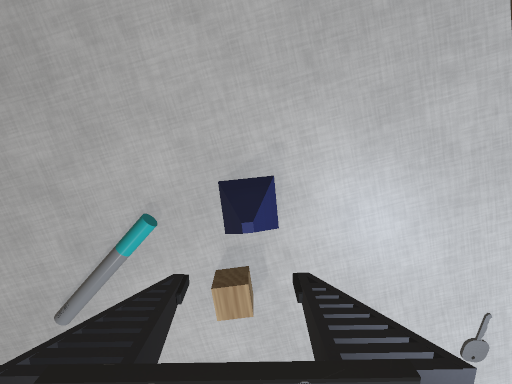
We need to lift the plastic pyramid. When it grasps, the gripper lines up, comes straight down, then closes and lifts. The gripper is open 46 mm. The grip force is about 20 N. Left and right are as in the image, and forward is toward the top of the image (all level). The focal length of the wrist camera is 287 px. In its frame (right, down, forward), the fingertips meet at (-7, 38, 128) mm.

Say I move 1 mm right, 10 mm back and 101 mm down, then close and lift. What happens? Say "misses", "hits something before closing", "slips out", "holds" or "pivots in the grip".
holds

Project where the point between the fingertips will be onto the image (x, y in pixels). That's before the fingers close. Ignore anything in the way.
(247, 221)

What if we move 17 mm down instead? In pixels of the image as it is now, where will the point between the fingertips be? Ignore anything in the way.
(242, 260)

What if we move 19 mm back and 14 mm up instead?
(240, 336)

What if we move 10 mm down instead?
(241, 267)

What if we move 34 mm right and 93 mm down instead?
(290, 213)

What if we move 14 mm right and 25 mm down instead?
(269, 253)

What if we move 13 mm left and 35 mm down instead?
(219, 245)

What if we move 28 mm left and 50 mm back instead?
(185, 370)

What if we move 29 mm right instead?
(306, 277)
